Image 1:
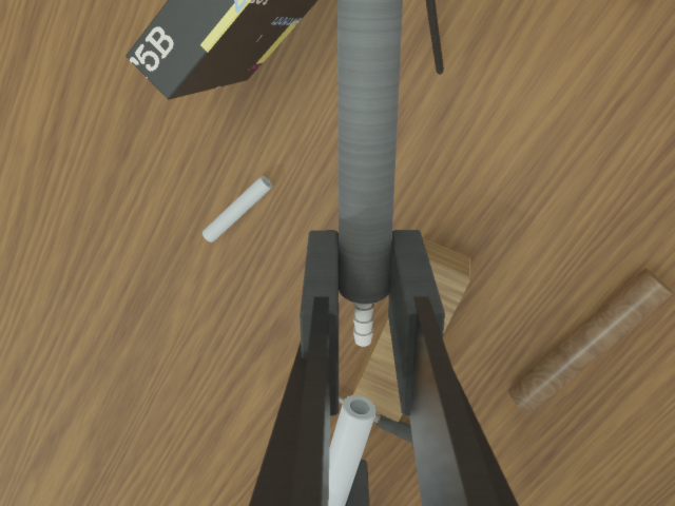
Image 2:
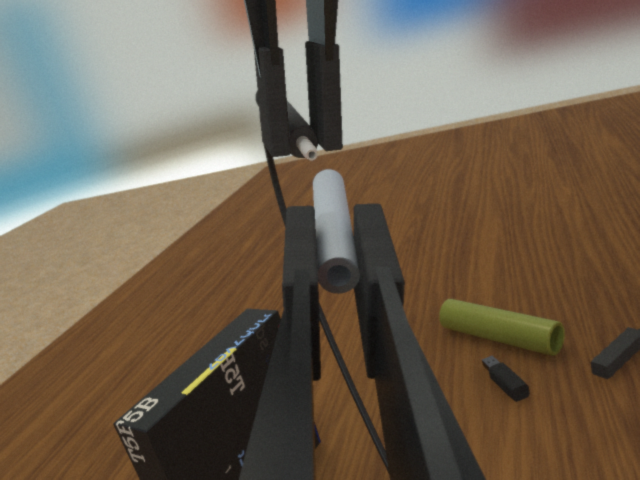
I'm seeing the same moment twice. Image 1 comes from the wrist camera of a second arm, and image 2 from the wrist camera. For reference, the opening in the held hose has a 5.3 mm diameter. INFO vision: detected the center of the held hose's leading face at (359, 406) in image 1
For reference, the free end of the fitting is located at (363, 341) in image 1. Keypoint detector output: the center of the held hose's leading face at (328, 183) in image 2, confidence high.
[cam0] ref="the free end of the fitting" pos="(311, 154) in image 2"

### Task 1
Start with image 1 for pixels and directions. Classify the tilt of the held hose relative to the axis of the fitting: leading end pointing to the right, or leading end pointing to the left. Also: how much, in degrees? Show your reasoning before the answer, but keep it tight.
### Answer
Leading end at (359, 406)
30 mm back along its center line: (336, 480)
If it were straight, that would be at (358, 483)
The difference has a component of 21.9 px to the left
At about 3.45 px/mm, that's 21.9 / 3.45 = 6.3 mm
Its rear end leans asin(6.3 / 30) = 12° that way, so its leading end points to the right
=> 12° right

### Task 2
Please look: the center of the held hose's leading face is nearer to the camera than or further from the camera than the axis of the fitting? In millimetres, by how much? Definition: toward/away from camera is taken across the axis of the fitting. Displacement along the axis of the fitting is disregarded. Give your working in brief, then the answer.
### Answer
Image 1: leading end at (359, 406), fitting at (363, 341)
Image 2: leading end at (328, 183), fitting at (311, 154)
Let g be the gap along the axis, d the offset away from image 1's camera, and s the offset to the right in image 1
s ≈ -0.5 mm
In image 1 it looks 17.2 mm out along the axis: 0.79 g - 0.61 d = 17.2
In image 2 it looks 9.7 mm out along the axis: 0.37 g + 0.8 d + 0.47 s = 9.7
Solving: g = 23.1 mm, d = 1.7 mm
=> 1.7 mm further
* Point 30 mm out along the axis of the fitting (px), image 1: (361, 430)
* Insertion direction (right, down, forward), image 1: [0.00, -0.87, -0.49]
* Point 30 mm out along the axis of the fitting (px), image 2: (335, 185)
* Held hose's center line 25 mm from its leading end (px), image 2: (332, 219)
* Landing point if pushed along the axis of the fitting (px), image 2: (310, 160)
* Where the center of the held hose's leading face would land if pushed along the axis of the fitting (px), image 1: (361, 336)
